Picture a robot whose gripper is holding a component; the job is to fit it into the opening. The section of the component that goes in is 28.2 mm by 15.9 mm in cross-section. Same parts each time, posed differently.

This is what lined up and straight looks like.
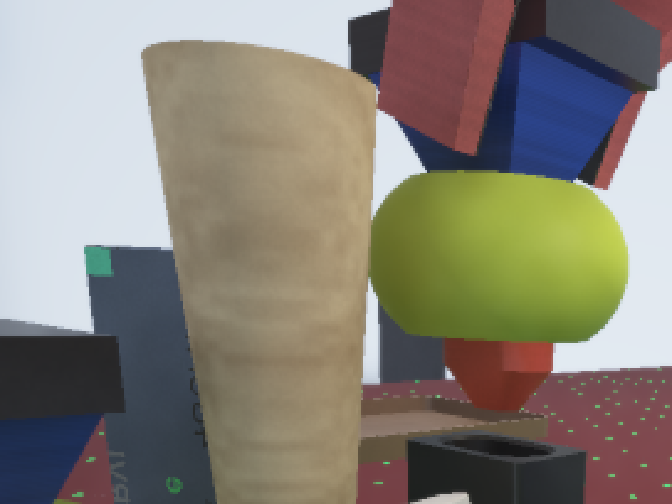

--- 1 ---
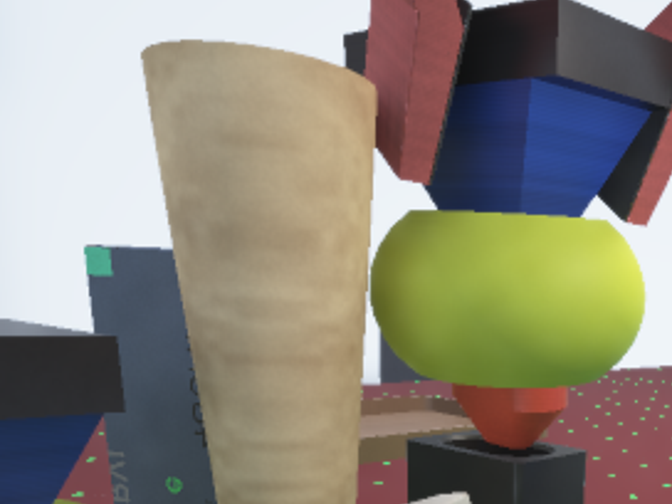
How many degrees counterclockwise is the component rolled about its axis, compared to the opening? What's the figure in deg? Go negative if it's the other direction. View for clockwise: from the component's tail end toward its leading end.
-1

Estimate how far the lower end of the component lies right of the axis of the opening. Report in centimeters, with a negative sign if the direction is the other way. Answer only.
0.28

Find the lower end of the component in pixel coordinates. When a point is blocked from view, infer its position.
(508, 442)

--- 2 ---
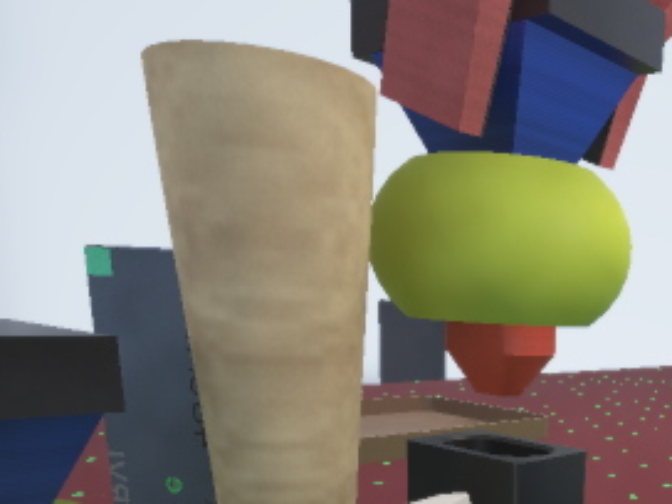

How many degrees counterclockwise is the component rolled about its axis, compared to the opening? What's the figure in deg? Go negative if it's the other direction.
0

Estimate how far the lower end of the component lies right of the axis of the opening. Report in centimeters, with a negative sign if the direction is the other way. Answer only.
0.02

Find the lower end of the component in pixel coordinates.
(497, 393)

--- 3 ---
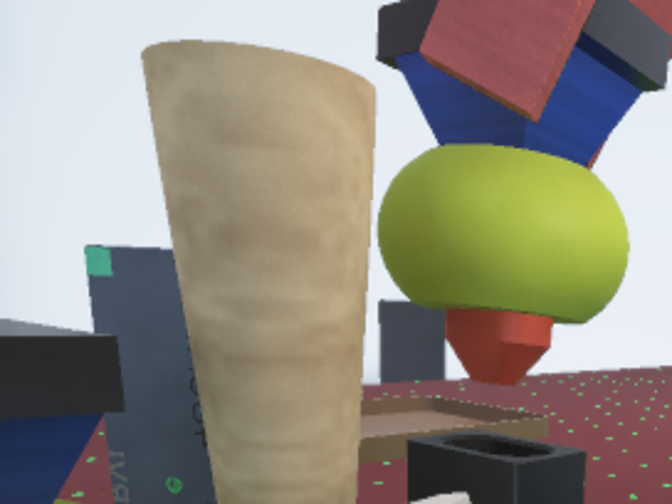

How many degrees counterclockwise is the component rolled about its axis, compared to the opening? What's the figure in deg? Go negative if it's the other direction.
0

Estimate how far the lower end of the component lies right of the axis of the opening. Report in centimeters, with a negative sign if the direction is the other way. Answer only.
-0.09

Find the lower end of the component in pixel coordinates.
(493, 383)

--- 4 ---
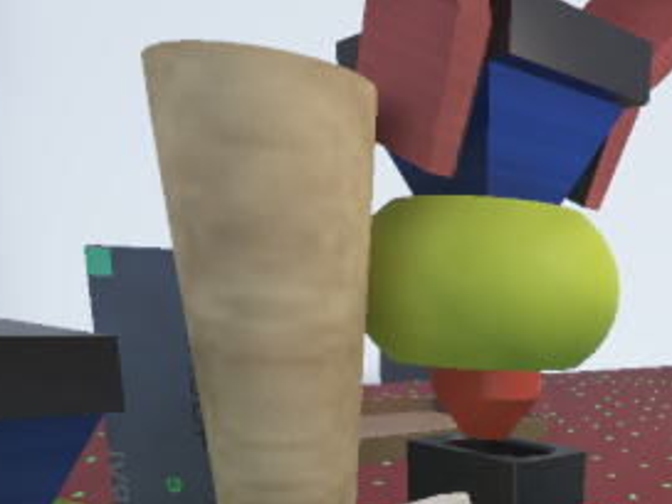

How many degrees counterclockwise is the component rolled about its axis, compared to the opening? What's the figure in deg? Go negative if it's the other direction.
-6

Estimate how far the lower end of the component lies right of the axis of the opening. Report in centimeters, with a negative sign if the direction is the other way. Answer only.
-0.27

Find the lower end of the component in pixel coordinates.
(484, 435)

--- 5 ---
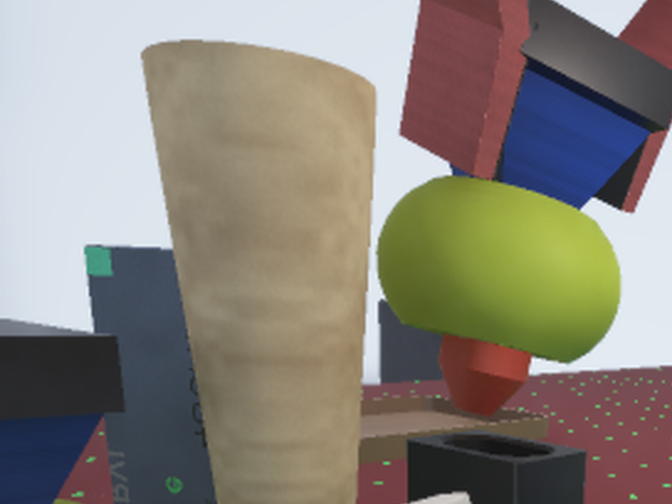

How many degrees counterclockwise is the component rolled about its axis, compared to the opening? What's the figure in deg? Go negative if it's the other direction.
-20

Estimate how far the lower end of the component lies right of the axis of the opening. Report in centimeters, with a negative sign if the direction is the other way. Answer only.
-0.55

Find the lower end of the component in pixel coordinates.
(472, 411)

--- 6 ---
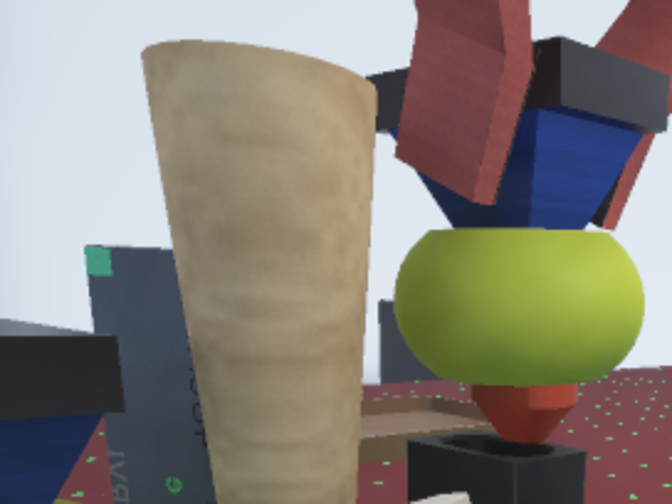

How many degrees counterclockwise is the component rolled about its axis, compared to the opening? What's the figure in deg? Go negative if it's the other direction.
0

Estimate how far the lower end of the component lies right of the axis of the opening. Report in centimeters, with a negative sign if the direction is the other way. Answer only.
0.65

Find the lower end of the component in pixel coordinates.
(523, 439)

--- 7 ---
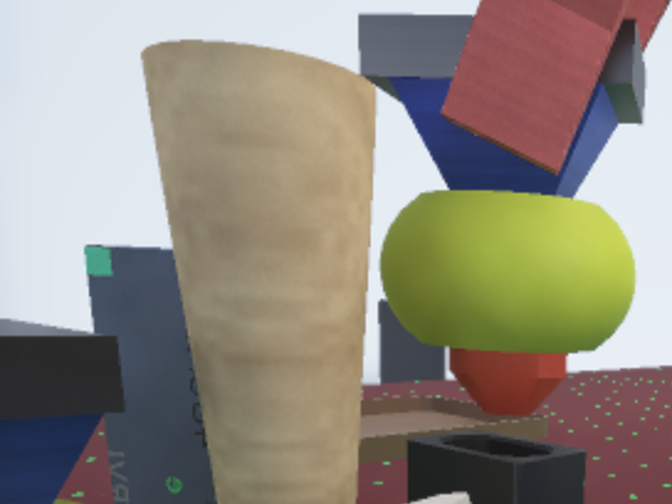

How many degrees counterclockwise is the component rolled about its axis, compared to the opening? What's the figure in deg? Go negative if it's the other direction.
30

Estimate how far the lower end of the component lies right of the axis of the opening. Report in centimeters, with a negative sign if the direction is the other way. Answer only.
0.24

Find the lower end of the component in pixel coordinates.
(507, 412)
